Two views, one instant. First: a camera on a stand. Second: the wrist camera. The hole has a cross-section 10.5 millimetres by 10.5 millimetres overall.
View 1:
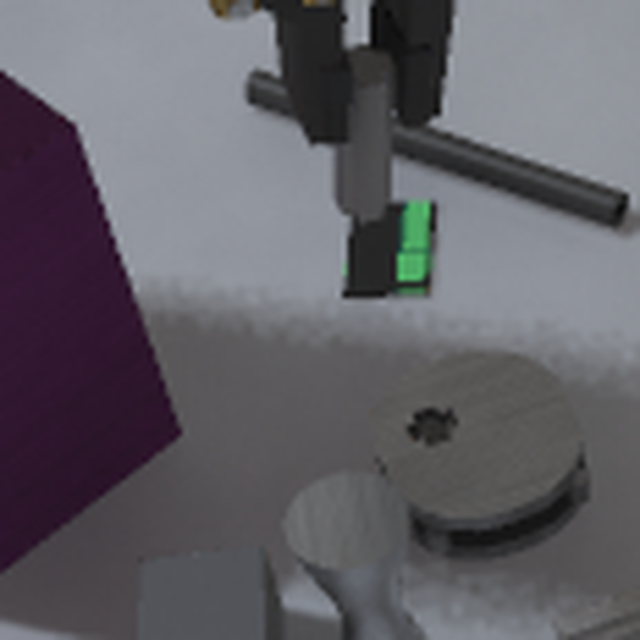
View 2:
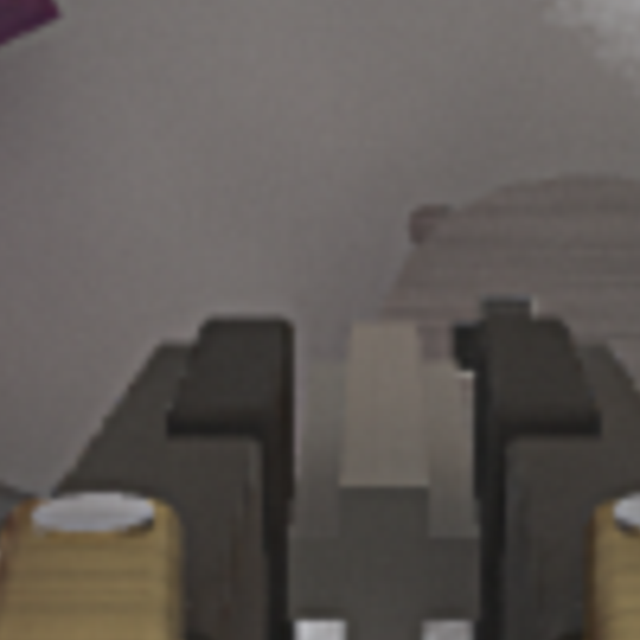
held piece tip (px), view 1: (362, 201)
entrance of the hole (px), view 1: (431, 424)
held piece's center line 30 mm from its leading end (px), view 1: (364, 95)
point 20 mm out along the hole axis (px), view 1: (418, 363)
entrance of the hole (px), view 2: (505, 350)
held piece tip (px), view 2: (384, 394)
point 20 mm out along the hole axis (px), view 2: (489, 367)
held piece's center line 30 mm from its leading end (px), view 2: (384, 531)
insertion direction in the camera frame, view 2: [0.13, -0.10, 0.99]
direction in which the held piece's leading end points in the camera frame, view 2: [0.00, -0.26, 0.97]
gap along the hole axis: 66 mm
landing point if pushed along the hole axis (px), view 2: (469, 327)
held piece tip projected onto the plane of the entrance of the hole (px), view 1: (412, 423)
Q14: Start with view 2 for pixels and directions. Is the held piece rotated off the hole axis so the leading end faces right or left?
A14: left
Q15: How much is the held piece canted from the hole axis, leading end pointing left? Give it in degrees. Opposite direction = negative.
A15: 7
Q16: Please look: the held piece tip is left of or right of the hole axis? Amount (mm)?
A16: left, 4 mm
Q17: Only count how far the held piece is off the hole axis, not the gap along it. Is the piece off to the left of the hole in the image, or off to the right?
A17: It's off to the left.
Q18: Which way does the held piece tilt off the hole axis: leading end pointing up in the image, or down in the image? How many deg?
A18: up, 9°
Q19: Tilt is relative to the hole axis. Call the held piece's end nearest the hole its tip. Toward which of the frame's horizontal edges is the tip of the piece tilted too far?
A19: Toward the top edge
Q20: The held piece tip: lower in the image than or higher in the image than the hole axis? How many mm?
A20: higher, 2 mm
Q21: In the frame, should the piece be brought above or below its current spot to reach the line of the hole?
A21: Below
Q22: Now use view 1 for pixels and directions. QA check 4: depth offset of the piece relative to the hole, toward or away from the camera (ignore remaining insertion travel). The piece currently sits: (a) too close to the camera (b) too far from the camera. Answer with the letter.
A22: b
